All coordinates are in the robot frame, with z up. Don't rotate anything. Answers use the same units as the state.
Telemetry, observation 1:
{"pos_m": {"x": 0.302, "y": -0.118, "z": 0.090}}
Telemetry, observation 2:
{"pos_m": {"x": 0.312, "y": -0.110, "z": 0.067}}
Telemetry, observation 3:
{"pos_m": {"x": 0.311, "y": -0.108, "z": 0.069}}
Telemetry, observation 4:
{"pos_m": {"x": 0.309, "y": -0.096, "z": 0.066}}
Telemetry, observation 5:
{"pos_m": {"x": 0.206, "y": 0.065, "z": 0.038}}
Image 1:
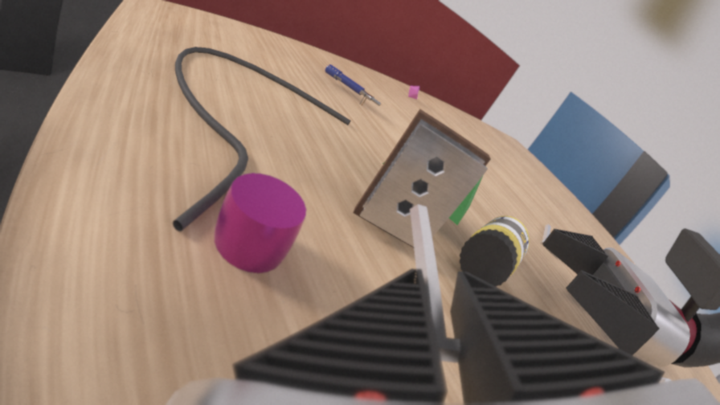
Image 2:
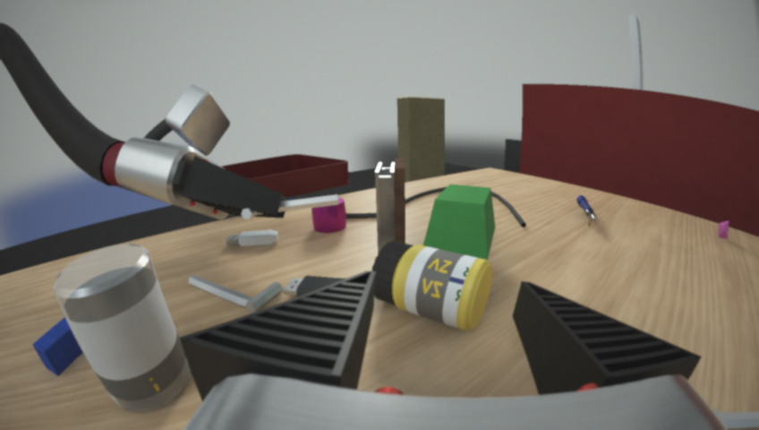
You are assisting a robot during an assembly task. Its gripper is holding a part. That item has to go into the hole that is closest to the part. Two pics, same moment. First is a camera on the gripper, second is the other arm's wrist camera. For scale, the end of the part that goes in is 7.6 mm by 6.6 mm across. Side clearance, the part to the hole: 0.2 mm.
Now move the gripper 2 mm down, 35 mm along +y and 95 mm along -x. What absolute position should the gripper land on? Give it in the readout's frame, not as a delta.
{"x": 0.111, "y": 0.100, "z": 0.036}
